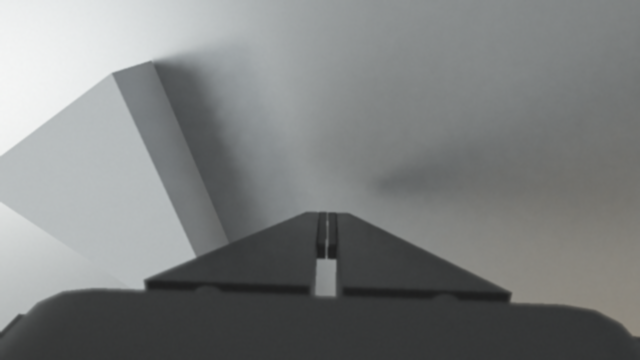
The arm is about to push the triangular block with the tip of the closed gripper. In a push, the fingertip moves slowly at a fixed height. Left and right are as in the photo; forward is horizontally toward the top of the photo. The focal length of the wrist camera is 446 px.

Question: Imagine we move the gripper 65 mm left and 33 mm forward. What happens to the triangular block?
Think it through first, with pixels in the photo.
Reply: The push goes from (327, 218) to (85, 105).
In the photo, it goes mostly left.
The center of mass is at (134, 199). Projected to the push's height, it's at (129, 204).
The push's line passes above the center of mass.
Pushing left, above the center of mass, turns it counterclockwise.
Answer: It slides, and turns counterclockwise by about 30° (seen from above).

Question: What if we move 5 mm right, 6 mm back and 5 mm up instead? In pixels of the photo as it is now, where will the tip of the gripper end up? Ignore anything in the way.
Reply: (344, 244)

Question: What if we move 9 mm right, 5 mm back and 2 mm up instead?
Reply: (357, 235)

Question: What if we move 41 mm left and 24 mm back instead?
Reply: (195, 284)

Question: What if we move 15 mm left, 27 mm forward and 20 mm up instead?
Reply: (262, 148)
